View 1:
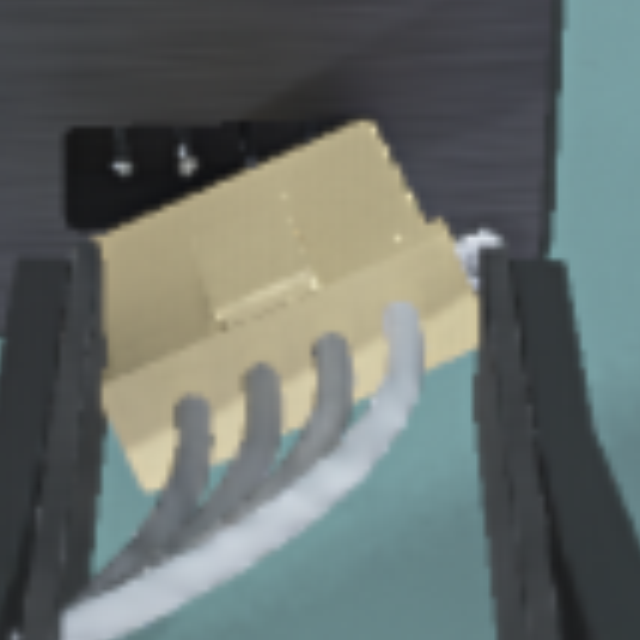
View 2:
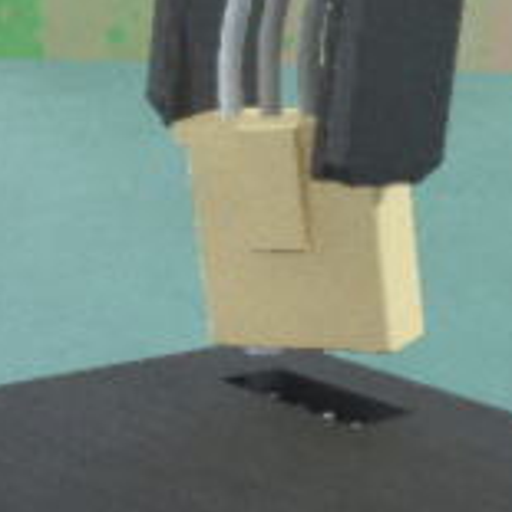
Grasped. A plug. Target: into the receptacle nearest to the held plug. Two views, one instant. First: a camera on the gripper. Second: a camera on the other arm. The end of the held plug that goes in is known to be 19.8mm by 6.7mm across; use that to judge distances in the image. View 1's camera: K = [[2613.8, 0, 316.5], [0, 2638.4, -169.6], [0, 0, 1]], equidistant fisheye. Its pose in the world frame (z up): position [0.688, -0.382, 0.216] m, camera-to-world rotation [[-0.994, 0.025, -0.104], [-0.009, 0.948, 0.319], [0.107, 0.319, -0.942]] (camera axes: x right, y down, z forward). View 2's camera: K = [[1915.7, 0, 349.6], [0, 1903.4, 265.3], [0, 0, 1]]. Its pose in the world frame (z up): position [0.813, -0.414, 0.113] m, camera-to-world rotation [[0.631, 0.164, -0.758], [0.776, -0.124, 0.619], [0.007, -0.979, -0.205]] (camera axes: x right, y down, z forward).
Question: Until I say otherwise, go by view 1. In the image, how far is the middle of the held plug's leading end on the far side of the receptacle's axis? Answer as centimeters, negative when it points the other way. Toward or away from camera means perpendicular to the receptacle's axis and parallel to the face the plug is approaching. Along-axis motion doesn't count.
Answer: 0.1

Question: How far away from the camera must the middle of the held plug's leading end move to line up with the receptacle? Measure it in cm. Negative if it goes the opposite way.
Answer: -0.1

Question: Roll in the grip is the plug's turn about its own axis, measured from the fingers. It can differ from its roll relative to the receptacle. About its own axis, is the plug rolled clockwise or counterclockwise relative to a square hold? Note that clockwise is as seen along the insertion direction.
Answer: Counterclockwise

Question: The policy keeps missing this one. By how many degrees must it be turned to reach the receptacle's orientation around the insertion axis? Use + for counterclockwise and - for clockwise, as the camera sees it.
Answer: -22.1°

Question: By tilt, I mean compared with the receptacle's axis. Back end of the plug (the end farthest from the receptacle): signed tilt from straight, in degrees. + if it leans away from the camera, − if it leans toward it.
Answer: -5.5°

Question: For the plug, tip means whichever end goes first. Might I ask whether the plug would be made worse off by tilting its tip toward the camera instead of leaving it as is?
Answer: No

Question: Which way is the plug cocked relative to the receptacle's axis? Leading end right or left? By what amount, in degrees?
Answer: Left, 3.6 deg

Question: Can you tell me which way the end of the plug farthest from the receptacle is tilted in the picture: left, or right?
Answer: Right
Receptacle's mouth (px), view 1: x=222, y=174
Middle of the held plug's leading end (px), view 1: x=245, y=225
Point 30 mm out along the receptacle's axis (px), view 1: x=262, y=417
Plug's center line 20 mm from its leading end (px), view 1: x=291, y=353
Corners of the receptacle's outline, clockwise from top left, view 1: x=61, y=127, x=380, y=116, x=378, y=220, x=64, y=231
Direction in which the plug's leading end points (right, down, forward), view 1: [-0.16, -0.22, 0.96]
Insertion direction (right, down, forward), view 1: [-0.11, -0.32, 0.94]
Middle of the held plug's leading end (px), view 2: x=316, y=340
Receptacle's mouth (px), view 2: x=313, y=395
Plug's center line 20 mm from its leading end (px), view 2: x=292, y=131
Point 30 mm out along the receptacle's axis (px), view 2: x=314, y=76
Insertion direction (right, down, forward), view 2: [-0.01, 0.98, 0.21]
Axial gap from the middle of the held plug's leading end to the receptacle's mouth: 0.5 cm
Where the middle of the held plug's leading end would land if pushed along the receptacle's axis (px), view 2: x=315, y=391
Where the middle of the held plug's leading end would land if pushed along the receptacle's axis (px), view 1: x=239, y=189

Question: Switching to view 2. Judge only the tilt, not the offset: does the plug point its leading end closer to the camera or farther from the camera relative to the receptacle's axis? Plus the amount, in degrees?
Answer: Farther, 1.5 deg

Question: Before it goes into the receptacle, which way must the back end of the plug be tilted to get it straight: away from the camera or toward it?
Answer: The back end must be tilted 1.5° away from the camera.

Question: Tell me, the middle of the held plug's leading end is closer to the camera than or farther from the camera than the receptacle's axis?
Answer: Farther

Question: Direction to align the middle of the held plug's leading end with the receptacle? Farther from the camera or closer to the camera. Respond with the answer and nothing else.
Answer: Closer
